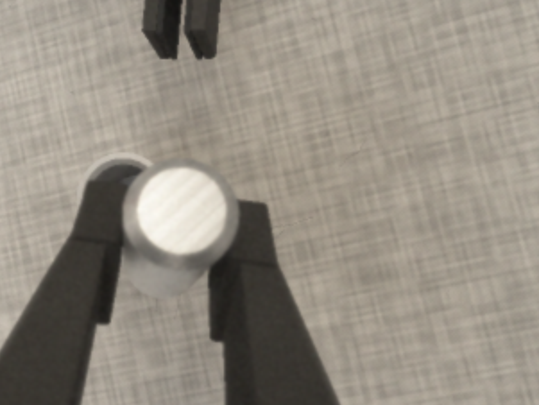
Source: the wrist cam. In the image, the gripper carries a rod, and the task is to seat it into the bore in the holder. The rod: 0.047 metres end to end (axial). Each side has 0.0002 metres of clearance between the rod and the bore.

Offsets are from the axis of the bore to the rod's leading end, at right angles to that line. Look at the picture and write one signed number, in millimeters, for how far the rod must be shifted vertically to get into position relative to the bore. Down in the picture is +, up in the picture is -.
-14 mm
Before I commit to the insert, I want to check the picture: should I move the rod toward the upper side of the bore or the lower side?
Move it toward the upper side in the picture.
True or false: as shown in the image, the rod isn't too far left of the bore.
True
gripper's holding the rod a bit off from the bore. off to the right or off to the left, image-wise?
to the right
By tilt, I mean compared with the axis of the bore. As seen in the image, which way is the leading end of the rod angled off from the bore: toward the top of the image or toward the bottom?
bottom
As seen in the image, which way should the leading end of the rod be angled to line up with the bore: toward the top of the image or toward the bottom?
top
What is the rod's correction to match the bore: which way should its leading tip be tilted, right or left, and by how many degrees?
Right, 11 degrees
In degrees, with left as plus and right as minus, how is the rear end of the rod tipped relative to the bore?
-11°
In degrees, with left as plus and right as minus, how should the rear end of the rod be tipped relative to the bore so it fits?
+11°
